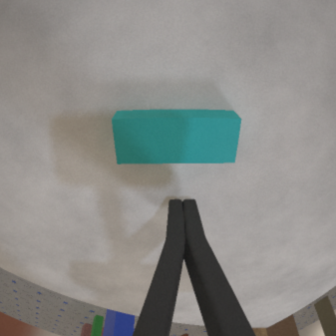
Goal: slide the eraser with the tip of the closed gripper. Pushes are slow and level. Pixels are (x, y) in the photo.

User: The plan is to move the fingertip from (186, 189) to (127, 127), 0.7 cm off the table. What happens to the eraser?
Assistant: It slides, and turns clockwise by about 30° (seen from above).
